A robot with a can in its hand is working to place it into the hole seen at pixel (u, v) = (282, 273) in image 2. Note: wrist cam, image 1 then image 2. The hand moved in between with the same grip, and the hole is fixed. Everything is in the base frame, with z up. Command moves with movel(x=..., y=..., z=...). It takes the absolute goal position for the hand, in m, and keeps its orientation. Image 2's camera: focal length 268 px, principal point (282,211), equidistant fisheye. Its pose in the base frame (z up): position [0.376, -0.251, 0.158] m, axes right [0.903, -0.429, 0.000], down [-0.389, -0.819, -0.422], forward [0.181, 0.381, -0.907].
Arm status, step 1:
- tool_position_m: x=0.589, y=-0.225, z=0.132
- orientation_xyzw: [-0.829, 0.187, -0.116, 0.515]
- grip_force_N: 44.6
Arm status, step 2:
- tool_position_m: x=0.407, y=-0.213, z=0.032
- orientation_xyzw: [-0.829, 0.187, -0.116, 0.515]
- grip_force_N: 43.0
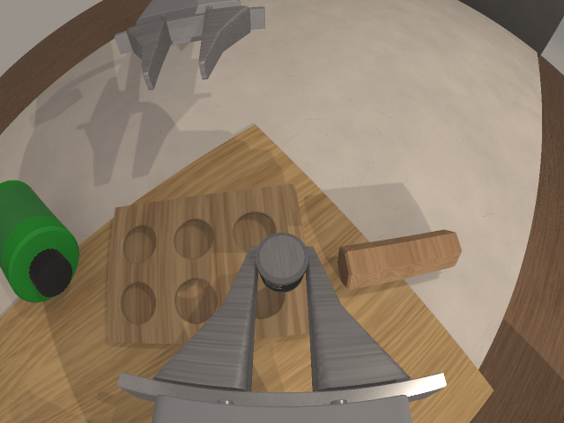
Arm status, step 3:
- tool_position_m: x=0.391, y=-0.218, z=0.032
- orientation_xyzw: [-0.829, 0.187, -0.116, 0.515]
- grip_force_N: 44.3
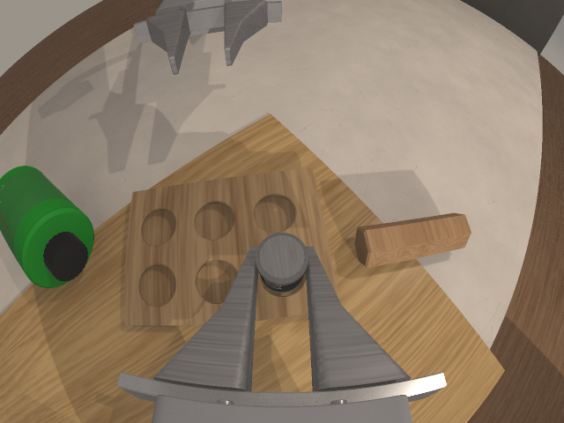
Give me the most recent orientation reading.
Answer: [-0.829, 0.187, -0.116, 0.515]
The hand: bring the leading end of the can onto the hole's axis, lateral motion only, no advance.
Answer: movel(x=0.392, y=-0.218, z=0.032)
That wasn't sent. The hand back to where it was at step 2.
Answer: movel(x=0.407, y=-0.213, z=0.032)
